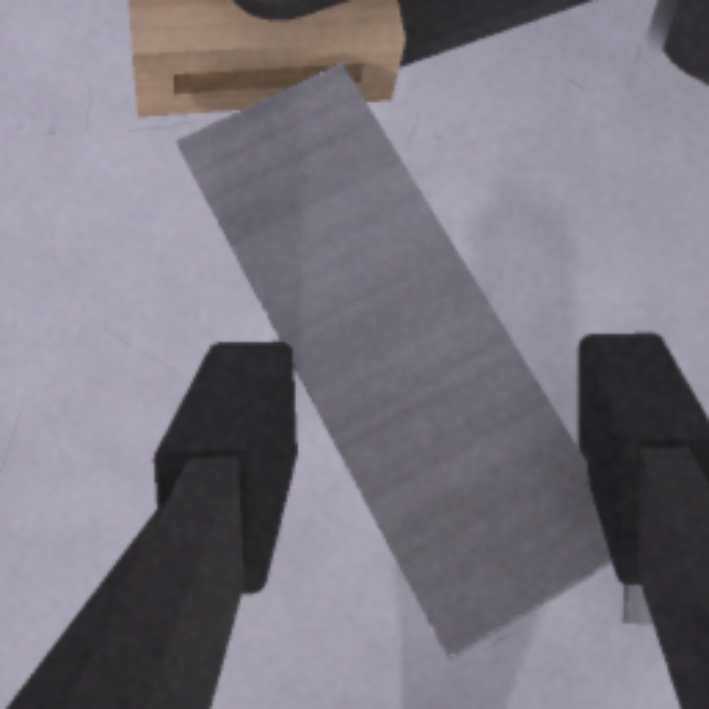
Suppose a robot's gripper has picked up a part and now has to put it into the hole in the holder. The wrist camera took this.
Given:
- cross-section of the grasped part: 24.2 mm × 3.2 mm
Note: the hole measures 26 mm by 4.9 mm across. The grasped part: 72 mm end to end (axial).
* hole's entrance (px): (269, 78)
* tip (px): (261, 106)
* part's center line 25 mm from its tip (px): (347, 257)
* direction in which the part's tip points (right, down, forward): [-0.49, -0.78, 0.39]
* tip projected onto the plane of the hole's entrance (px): (256, 67)
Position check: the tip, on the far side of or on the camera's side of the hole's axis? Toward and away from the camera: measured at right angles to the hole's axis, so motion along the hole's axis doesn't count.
camera's side
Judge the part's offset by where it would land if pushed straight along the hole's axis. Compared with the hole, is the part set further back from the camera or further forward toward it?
Further forward
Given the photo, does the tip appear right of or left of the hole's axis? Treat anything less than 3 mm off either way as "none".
none
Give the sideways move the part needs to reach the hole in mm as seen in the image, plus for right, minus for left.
+1.6 mm
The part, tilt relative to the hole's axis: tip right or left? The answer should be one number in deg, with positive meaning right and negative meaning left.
-19.3
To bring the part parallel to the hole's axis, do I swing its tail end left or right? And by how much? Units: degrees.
19.3° left
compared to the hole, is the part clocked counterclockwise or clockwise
counterclockwise
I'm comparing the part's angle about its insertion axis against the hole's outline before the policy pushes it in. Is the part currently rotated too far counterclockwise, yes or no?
Yes.
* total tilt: 19.3°
